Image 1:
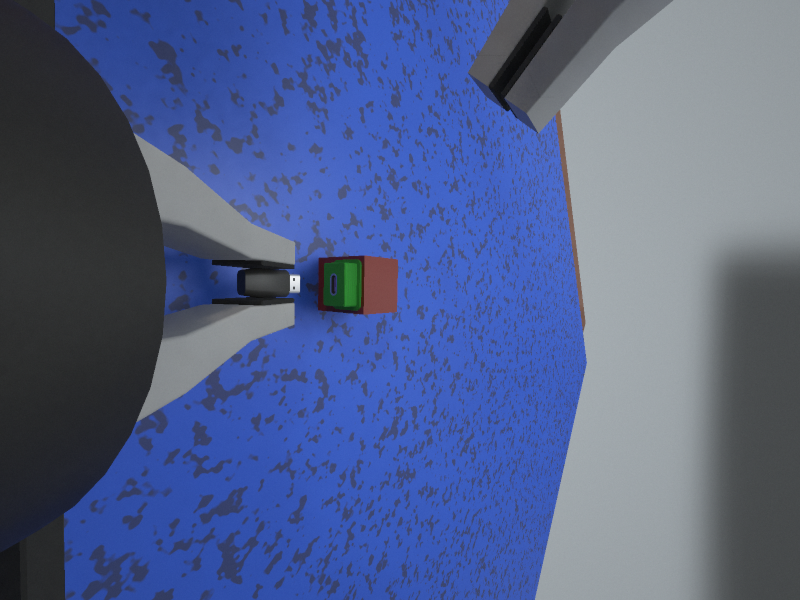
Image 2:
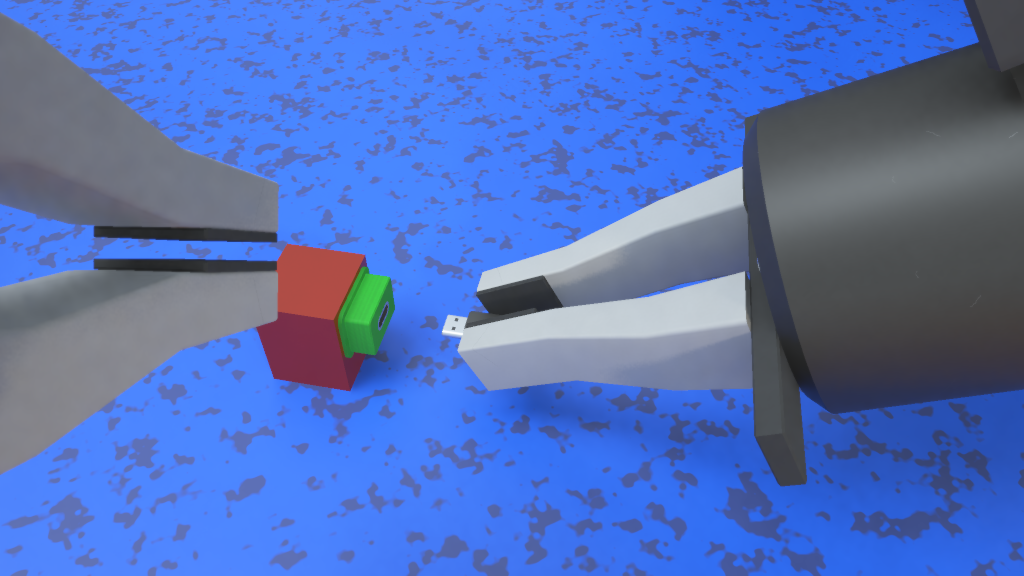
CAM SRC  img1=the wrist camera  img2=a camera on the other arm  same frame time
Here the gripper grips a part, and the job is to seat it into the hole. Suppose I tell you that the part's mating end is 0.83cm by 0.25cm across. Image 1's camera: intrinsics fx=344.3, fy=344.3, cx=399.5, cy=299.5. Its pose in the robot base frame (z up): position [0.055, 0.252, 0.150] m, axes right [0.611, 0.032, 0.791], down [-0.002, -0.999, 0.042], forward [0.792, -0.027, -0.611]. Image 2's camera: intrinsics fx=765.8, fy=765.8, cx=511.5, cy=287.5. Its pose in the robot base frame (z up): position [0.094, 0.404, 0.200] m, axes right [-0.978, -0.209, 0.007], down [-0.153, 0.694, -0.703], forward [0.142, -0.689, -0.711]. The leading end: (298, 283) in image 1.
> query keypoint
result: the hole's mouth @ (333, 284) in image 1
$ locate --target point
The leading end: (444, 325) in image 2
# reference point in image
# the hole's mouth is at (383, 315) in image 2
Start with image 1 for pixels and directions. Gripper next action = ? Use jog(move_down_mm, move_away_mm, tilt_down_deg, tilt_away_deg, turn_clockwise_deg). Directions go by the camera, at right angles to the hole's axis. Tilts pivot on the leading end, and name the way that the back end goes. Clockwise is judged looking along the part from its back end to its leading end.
jog(0.0, 0.0, 0, 0, 0)

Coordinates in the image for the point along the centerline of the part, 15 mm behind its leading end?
(267, 283)

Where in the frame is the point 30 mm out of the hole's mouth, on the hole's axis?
(278, 283)

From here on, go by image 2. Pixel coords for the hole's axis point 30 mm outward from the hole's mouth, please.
(476, 330)

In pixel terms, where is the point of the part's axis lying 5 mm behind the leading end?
(460, 327)

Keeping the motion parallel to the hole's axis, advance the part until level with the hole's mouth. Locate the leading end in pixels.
(383, 315)

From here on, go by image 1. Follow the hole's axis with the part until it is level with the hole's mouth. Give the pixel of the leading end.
(333, 284)
